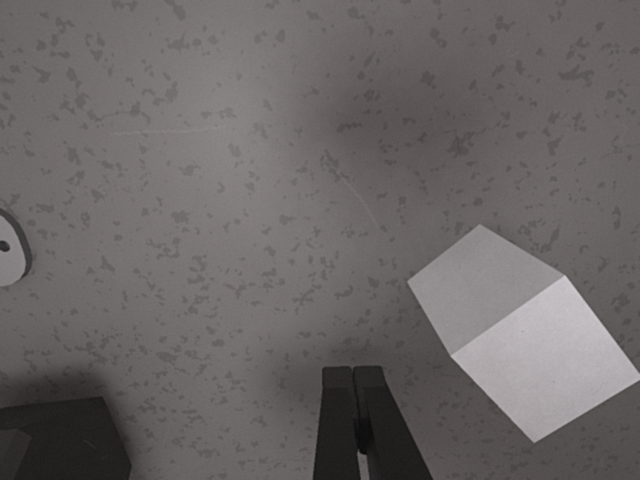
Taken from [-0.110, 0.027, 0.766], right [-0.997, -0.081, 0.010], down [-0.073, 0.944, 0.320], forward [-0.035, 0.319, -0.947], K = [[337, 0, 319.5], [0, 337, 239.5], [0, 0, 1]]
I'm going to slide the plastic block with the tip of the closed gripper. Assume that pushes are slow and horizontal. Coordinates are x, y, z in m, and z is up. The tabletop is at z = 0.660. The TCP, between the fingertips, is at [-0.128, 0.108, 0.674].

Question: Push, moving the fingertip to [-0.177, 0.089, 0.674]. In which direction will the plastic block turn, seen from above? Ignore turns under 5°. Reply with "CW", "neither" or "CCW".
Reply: CCW

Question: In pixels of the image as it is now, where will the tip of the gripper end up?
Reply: [508, 345]

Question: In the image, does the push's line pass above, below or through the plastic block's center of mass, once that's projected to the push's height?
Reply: Below it
